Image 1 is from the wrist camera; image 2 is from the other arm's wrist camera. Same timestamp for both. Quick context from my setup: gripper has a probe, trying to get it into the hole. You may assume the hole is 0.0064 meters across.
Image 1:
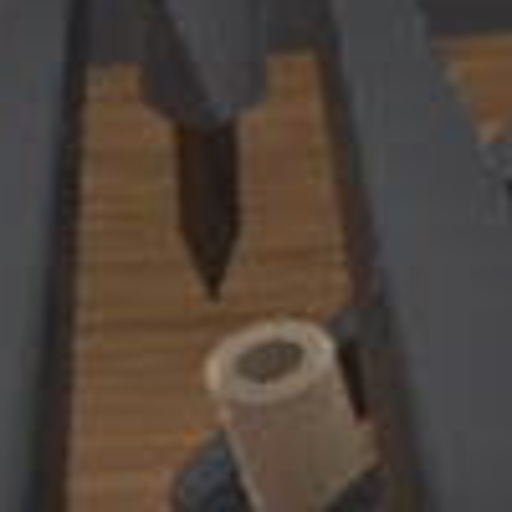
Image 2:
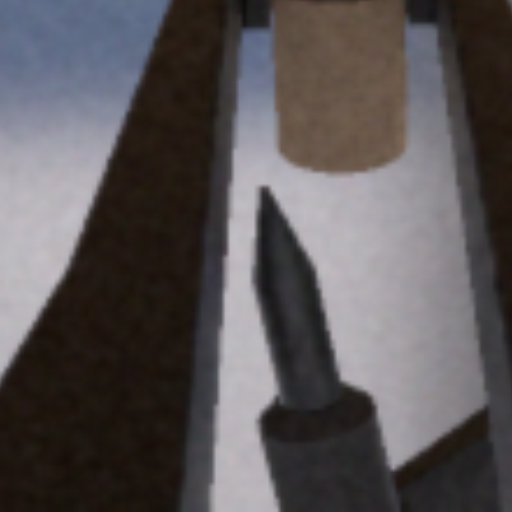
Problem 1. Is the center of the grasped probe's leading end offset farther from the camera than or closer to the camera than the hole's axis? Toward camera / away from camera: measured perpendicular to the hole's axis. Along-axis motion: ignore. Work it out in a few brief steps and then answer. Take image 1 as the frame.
Image 1: tip at [213, 298], hole at [269, 360]
Image 2: tip at [263, 187], hole at [342, 143]
Let g be the gap along the axis, d the offset away from image 1's camera, and s the offset to the right in image 1
s ≈ -3.1 mm
In image 1 it looks 7.2 mm out along the axis: 0.79 g + 0.62 d + 0.01 s = 7.2
In image 2 it looks -7.2 mm across the axis (right is positive): -0.86 d + 0.51 s = -7.2
Solving: g = 4.0 mm, d = 6.5 mm
Answer: farther
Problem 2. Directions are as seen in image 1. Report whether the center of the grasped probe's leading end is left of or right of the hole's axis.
left
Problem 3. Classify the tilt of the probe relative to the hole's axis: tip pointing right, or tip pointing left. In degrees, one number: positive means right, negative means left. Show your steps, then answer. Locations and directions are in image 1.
Tip at [213, 298]
30 mm back along its center line: [199, 31]
If it were straight, that would be at [128, 34]
The difference has a component of 69.2 px right
At about 11.67 px/mm, that's 69.2 / 11.67 = 5.9 mm
Its rear end leans asin(5.9 / 30) = 11° that way, so its tip points left
Answer: -11
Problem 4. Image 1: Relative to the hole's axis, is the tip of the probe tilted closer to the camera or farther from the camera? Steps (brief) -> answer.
If it were straight, the probe would be seen about 54° from end-on
It's seen about 51° from end-on
Its rear end leans 54 - 51 = 3° closer to the camera, so its tip points farther from the camera
Answer: farther
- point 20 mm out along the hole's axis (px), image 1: [215, 191]
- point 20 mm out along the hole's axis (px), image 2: [348, 325]
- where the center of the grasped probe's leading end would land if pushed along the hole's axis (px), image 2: [261, 149]
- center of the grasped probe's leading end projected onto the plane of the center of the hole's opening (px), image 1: [224, 330]
